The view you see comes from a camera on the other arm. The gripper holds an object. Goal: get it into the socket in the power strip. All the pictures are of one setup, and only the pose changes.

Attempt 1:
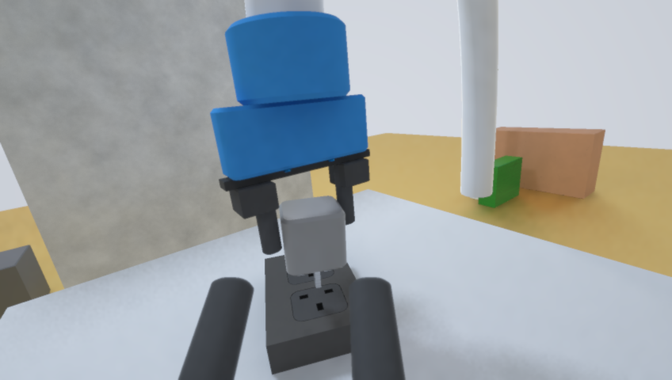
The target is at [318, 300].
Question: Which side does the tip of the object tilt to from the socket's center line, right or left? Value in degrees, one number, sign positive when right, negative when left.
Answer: -2
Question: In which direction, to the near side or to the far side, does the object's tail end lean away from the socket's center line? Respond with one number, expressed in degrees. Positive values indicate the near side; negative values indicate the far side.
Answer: +2
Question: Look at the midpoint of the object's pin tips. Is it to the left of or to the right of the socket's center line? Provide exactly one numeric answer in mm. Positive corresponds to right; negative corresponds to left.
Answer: +1
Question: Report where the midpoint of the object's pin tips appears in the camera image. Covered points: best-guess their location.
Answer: [316, 279]
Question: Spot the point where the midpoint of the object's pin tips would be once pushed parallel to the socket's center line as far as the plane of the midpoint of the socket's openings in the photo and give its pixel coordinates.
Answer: [319, 305]
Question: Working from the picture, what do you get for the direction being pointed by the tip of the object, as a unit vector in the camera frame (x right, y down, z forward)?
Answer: [0.05, 0.94, 0.33]

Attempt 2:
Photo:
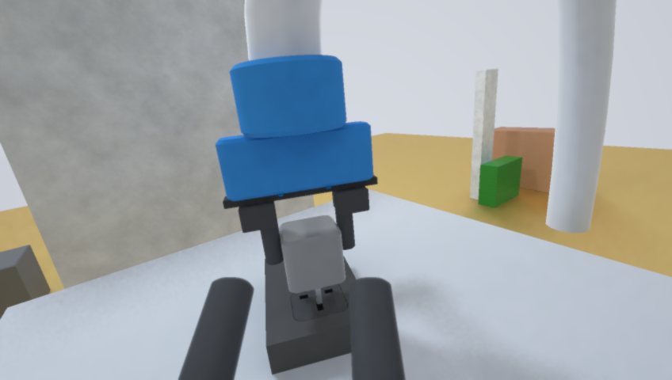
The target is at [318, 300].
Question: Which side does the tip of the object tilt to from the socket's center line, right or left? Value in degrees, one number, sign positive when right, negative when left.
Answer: 0
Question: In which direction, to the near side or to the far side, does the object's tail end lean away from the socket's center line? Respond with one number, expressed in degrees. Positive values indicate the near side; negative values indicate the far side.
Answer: 0
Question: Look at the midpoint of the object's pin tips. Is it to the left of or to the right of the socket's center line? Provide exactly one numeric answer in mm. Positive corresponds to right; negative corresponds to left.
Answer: 0
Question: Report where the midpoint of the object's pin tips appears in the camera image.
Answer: [317, 295]
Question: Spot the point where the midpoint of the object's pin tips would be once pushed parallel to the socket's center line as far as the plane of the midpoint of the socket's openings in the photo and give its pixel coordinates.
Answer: [318, 300]
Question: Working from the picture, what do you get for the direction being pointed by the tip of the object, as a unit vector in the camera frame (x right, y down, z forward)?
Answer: [0.09, 0.95, 0.30]

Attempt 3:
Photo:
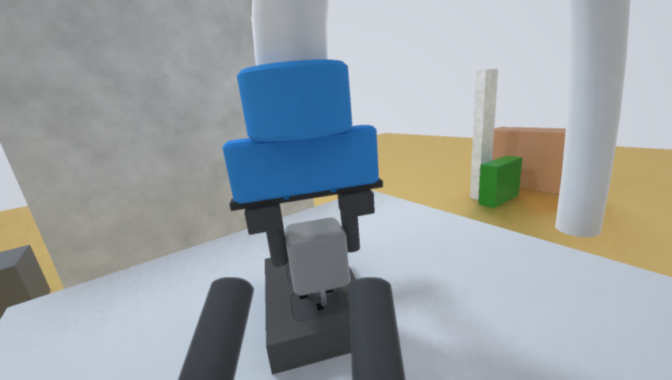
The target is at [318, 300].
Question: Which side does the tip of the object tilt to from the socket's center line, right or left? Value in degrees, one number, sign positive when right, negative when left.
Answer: 0
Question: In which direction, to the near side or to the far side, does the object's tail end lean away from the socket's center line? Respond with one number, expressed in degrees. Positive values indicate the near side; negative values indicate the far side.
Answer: 0
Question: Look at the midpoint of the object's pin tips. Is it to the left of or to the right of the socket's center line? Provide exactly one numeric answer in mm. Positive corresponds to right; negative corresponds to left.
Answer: +4
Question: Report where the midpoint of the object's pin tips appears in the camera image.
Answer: [322, 297]
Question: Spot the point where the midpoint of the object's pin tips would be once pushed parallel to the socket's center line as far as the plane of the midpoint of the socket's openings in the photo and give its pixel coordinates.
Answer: [322, 299]
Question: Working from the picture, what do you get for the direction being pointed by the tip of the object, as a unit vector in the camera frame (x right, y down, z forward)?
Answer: [0.09, 0.95, 0.30]

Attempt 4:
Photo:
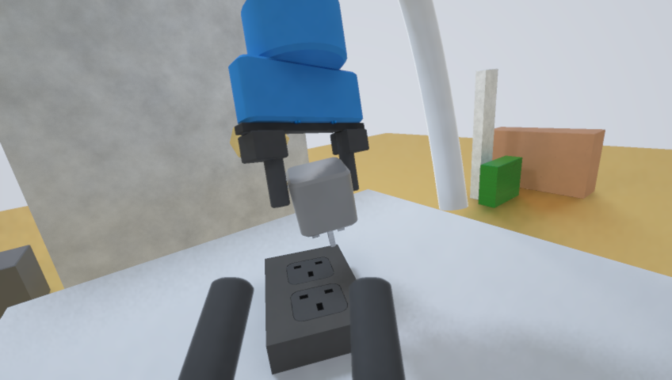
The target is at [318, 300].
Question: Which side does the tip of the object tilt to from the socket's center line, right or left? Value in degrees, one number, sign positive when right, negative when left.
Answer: +5
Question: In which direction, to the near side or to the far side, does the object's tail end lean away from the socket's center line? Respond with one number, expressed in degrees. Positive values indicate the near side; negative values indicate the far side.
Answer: +7
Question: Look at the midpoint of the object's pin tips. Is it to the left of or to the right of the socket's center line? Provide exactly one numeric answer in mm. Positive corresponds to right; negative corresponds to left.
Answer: +16
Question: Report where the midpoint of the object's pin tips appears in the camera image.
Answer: [330, 239]
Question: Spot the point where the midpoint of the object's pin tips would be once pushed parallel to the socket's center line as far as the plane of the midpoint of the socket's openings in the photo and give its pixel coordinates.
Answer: [336, 290]
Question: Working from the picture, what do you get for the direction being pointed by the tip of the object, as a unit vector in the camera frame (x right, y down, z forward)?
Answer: [0.17, 0.89, 0.42]
